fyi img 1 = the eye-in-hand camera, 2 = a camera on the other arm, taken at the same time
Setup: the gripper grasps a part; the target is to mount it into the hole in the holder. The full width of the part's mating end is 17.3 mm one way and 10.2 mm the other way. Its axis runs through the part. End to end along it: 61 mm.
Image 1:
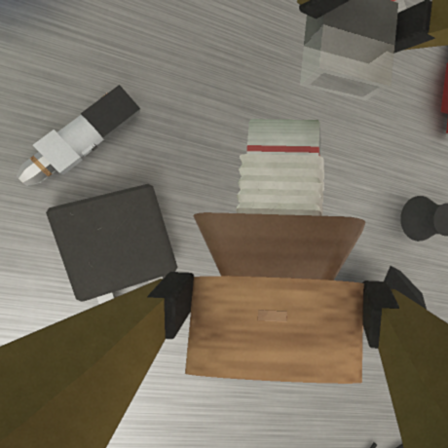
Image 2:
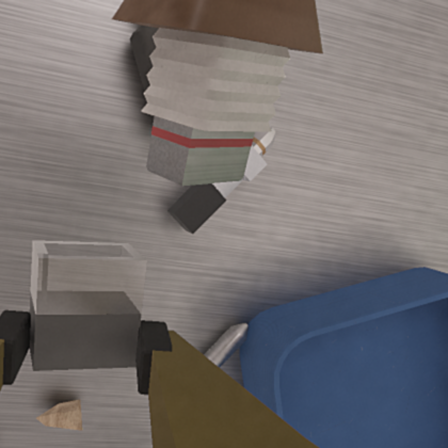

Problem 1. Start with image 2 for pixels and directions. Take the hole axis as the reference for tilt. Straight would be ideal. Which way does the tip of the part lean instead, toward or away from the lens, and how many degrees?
Away from the lens, 9°
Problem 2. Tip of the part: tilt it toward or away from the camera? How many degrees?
Toward, 9°
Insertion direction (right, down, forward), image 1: [0.10, -0.99, 0.04]
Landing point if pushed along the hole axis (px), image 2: (184, 262)
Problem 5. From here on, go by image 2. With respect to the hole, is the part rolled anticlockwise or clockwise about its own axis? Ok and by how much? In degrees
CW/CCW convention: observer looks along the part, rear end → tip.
Anticlockwise, 25°
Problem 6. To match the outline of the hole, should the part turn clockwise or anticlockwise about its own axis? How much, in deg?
Clockwise, 25°
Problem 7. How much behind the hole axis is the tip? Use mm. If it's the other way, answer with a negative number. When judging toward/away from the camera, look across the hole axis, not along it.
-2.8
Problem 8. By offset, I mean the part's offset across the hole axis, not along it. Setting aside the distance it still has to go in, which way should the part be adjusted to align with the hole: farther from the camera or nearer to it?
Farther
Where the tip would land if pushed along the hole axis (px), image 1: (293, 59)
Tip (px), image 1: (286, 128)
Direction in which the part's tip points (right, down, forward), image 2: [-0.14, 0.91, 0.40]
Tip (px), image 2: (194, 176)
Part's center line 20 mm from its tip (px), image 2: (217, 68)
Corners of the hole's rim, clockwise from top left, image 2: (43, 243), (121, 245), (133, 257), (48, 255)
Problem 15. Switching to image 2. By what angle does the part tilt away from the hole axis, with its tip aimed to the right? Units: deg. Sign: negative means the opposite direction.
-4
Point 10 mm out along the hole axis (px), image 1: (340, 119)
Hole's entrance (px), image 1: (344, 85)
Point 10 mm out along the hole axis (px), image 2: (91, 203)
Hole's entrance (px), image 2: (87, 250)
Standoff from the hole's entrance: 17.8 mm
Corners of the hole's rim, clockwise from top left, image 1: (309, 84), (323, 72), (380, 86), (362, 97)
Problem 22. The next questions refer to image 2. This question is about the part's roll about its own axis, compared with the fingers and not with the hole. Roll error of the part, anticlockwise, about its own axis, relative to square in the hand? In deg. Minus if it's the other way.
4
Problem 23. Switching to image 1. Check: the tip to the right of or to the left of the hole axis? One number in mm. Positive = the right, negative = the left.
-14.4
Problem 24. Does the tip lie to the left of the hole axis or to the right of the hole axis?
Left
